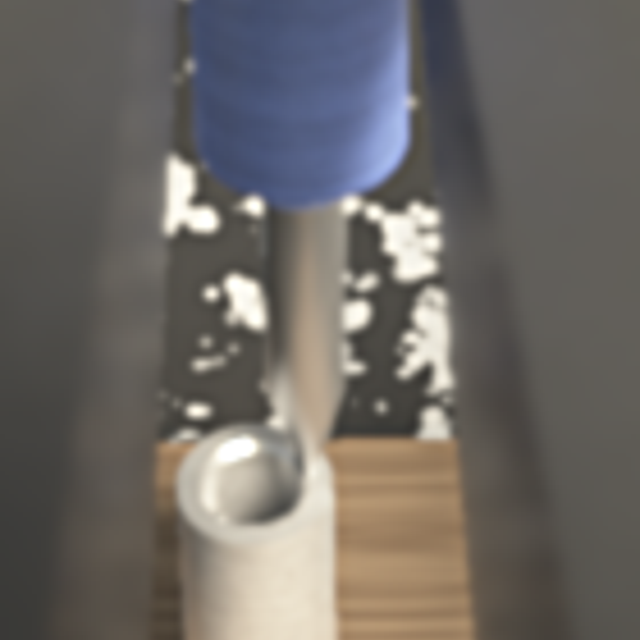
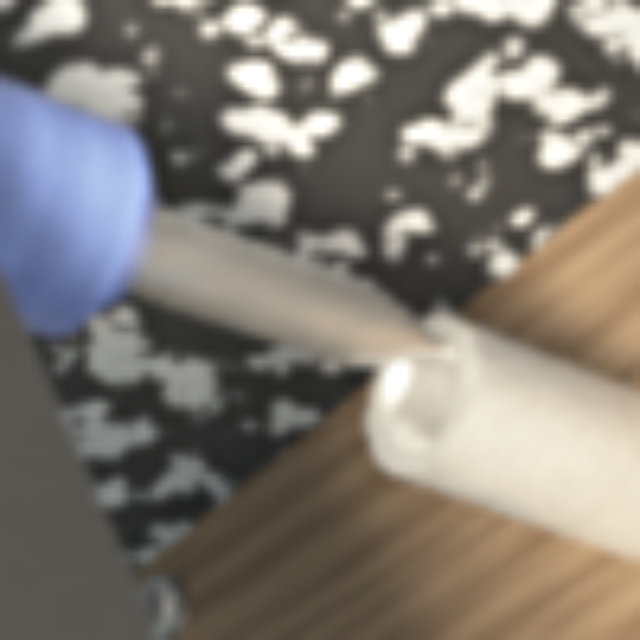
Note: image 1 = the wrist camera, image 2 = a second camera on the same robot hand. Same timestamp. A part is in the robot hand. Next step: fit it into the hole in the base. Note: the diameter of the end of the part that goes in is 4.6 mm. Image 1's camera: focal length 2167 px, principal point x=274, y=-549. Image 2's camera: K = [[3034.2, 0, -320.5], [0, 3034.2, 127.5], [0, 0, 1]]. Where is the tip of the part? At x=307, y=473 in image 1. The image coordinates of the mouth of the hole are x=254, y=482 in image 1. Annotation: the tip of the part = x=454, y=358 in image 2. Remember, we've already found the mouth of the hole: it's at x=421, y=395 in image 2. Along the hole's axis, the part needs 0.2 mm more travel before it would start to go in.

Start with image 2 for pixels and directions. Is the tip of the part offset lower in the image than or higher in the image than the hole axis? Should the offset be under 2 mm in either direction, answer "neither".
higher

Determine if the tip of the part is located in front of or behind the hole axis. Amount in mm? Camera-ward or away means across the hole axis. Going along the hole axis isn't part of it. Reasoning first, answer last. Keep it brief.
Image 2: leading end at x=454, y=358, hole at x=421, y=395
Image 1: leading end at x=307, y=473, hole at x=254, y=482
Let g be the gap along the axis, d the offset away from image 2's camera, and s the offset downward in image 2
s ≈ -2.5 mm
In image 2 it looks -0.9 mm out along the axis: 0.82 g + 0.57 d + 0.01 s = -0.9
In image 1 it looks 3.1 mm across the axis (right is positive): -0.69 d - 0.72 s = 3.1
Solving: g = 0.2 mm, d = -1.9 mm
So: 1.9 mm in front

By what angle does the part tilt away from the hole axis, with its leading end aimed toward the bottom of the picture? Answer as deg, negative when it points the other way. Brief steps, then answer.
Leading end at x=454, y=358
20 mm back along its center line: x=148, y=251
If it were straight, that would be at x=146, y=241
The difference has a component of 9.0 px toward the bottom of the picture
At about 19.46 px/mm, that's 9.0 / 19.46 = 0.5 mm
Its back end leans asin(0.5 / 20) = 1° that way, so its leading end points toward the top of the picture
So: -1

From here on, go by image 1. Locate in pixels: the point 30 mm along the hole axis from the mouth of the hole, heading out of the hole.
x=239, y=40

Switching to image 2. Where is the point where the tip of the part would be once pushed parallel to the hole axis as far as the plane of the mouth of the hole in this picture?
x=457, y=359

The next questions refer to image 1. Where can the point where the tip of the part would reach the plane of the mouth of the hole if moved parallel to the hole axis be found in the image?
x=307, y=475
